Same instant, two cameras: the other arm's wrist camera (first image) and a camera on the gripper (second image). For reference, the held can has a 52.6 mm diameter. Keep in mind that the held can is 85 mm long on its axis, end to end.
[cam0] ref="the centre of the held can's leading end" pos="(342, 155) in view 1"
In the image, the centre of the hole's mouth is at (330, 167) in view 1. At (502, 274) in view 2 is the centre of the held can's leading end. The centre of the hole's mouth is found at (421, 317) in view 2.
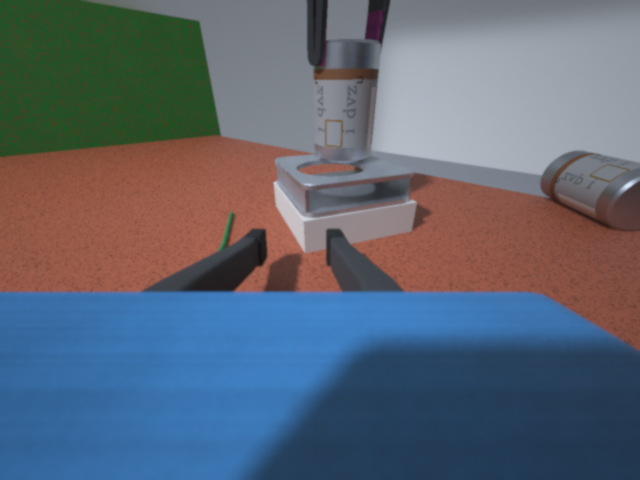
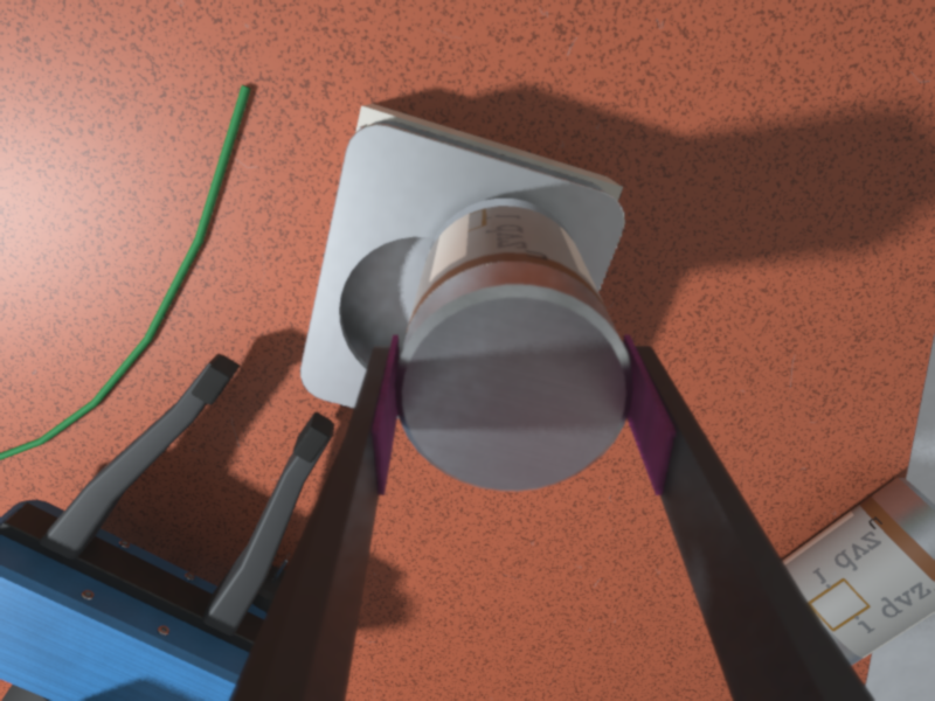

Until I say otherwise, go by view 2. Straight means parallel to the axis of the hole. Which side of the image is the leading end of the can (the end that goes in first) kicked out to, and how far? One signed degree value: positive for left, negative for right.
-2°
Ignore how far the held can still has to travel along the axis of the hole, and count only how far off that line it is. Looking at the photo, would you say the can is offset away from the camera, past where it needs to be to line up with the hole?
No
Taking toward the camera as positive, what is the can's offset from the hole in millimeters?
17.3 mm
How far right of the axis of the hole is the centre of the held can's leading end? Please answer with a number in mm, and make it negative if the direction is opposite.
+28.1
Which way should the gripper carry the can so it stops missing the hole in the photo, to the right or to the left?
It should carry it to the left.
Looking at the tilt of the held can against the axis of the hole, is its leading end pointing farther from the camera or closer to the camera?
Closer
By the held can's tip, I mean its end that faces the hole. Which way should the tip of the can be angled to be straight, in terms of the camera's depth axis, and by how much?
Away from the camera, 3°
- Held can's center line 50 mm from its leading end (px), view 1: (344, 95)
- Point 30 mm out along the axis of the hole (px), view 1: (331, 128)
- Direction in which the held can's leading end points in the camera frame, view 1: [0.01, 0.85, 0.53]
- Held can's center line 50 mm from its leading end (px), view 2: (507, 335)
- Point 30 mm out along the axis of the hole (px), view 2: (415, 351)
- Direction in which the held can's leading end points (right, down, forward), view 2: [0.02, -0.44, 0.90]
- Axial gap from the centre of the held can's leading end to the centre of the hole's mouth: 3.2 mm
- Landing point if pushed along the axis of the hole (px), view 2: (501, 271)
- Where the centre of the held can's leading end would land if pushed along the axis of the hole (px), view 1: (342, 159)
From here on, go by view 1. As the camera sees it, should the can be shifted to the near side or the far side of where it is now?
the near side
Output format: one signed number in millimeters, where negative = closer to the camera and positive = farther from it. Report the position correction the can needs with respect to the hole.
-31.3
